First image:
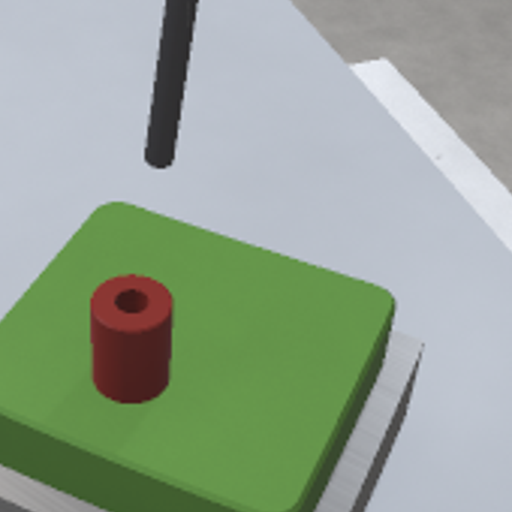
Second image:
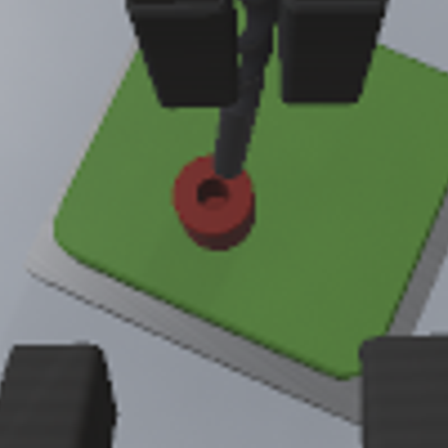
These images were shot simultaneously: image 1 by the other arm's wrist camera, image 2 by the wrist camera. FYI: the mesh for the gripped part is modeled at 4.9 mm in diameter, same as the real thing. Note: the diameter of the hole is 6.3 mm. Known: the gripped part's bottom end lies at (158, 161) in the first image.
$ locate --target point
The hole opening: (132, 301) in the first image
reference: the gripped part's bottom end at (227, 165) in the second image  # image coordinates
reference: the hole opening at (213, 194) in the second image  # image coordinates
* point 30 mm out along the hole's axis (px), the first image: (134, 173)
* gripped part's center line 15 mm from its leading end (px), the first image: (169, 83)
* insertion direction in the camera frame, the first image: [-0.05, 0.85, 0.53]
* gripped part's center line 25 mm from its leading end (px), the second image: (238, 114)
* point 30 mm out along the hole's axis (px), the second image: (204, 157)
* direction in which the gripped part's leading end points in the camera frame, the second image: [-0.09, 0.26, 0.96]
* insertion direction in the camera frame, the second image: [0.00, 0.21, 0.98]
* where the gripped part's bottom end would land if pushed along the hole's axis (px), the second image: (234, 207)
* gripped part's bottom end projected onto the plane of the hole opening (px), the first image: (153, 311)

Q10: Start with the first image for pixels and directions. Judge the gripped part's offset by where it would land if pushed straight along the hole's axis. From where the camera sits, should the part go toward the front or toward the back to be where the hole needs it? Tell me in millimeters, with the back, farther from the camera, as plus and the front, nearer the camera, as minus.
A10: +3 mm

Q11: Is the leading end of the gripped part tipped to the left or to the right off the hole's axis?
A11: left

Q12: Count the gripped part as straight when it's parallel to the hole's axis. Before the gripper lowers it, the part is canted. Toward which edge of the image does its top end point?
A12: Right

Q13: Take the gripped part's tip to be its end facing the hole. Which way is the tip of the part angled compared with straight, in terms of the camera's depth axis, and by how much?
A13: Toward the camera, 3°

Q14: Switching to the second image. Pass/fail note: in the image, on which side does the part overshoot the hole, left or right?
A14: Right

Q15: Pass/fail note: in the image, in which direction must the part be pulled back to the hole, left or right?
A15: Left
